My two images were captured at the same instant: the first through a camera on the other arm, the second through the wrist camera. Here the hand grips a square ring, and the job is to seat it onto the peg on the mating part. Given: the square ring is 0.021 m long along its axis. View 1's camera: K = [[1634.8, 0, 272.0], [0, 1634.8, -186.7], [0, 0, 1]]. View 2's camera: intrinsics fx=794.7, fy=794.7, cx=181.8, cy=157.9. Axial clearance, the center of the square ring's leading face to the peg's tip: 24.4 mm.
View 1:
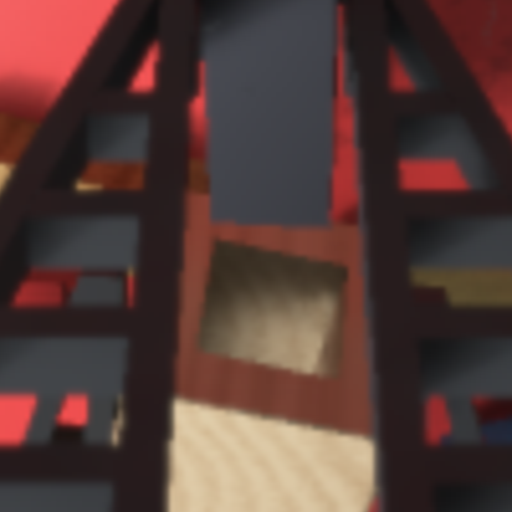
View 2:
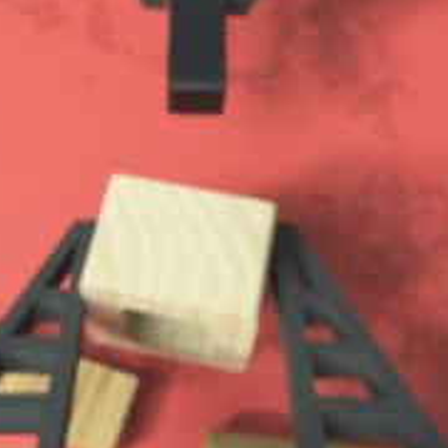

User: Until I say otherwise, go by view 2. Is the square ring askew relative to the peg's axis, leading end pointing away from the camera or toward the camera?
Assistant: away
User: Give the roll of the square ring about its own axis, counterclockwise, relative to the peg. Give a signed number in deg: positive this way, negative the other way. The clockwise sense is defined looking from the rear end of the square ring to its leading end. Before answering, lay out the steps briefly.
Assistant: Across its leading end, its midline runs from [116, 210] to [269, 239]
Matched to the peg, that would run from [116, 210] to [269, 240]
So it's rolled about 1° counterclockwise
=> 1
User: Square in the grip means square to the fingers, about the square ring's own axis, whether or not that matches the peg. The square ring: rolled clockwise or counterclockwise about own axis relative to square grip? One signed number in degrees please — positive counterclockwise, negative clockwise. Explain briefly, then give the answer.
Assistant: Across its leading end, its midline runs from [116, 210] to [269, 239]
Square in the fingers, that would run from [117, 210] to [269, 239]
So it's rolled about 0°
=> 0
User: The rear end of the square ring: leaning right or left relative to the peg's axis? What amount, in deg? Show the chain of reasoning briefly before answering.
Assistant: Leading end at [192, 225]
20 mm back along its center line: [169, 326]
If it were straight, that would be at [191, 331]
The difference has a component of 22.2 px left
At about 5.74 px/mm, that's 22.2 / 5.74 = 3.9 mm
Its rear end leans asin(3.9 / 20) = 11° that way, so its leading end points right
=> left, 11°
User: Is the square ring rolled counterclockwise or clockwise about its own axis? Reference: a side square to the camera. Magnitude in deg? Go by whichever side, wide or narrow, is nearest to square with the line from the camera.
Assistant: counterclockwise, 4°
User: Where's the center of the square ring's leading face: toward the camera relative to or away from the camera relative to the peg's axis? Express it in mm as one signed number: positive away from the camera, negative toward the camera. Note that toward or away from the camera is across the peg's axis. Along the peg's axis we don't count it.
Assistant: 3.7
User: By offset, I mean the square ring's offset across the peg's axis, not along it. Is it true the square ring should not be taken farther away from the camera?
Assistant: Yes
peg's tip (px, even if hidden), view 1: [274, 186]
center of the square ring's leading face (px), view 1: [274, 306]
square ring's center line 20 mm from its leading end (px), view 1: [241, 416]
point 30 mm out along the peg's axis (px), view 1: [276, 365]
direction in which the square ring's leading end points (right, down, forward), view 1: [0.19, -0.82, -0.55]
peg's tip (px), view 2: [195, 103]
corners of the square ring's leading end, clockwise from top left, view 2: [111, 172], [278, 203], [261, 271], [121, 243]
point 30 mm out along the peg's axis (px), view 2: [195, 246]
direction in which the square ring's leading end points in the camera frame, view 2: [0.20, -0.84, 0.51]
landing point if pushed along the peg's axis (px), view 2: [193, 112]
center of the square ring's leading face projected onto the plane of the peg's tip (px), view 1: [273, 157]
